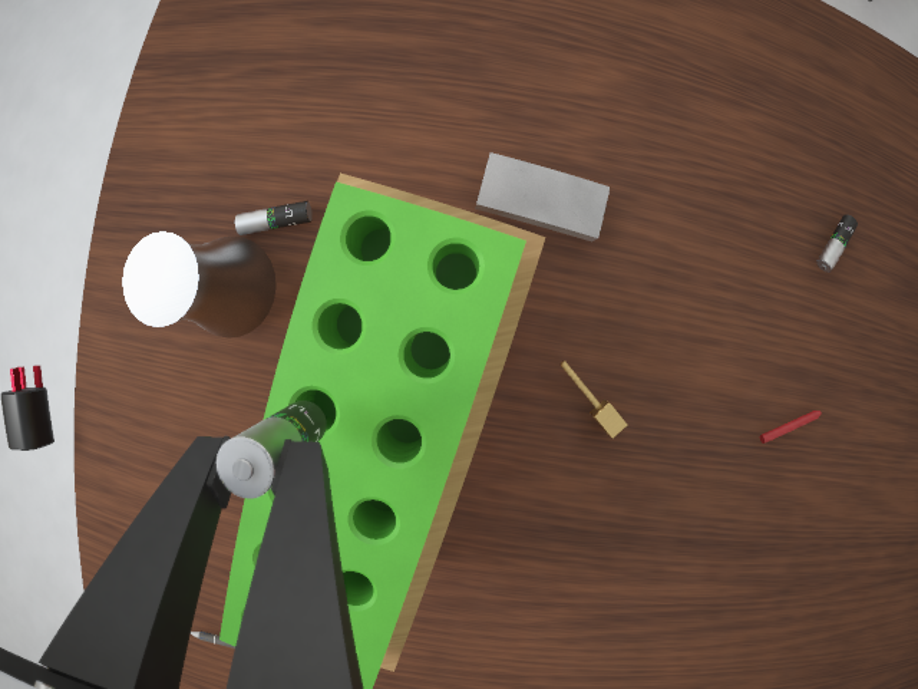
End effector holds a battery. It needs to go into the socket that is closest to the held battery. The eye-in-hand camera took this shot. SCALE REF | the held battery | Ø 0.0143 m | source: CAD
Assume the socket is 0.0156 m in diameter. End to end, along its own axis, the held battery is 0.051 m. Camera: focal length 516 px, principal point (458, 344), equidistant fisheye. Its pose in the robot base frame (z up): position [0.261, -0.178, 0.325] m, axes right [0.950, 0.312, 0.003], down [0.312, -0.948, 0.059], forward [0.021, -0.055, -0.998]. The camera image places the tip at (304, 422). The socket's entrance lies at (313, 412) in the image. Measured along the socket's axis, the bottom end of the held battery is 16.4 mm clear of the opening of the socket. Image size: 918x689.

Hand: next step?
Shift the battery 2 mm to the left. Then guide it straight in.

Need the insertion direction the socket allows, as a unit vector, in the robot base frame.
[0.00, 0.00, -1.00]

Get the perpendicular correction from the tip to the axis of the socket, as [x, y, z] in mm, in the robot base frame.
[-1.7, -0.5, 0.0]

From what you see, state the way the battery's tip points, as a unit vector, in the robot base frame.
[-0.01, 0.00, -1.00]

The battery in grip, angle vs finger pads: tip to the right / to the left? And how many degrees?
Left, 1°

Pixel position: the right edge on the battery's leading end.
(326, 423)

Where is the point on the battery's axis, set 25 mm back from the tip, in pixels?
(279, 442)

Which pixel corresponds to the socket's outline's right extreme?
(335, 413)

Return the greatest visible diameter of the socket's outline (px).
46 px

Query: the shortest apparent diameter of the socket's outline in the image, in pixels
42 px

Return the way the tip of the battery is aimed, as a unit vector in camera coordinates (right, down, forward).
[-0.01, -0.06, 1.00]

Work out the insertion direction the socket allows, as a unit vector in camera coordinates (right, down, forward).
[0.00, -0.06, 1.00]

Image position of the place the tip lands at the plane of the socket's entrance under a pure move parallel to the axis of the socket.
(318, 413)

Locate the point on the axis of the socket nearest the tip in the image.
(299, 422)

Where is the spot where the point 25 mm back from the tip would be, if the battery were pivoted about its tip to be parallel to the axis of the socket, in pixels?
(278, 442)

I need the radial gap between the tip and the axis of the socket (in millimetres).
2 mm
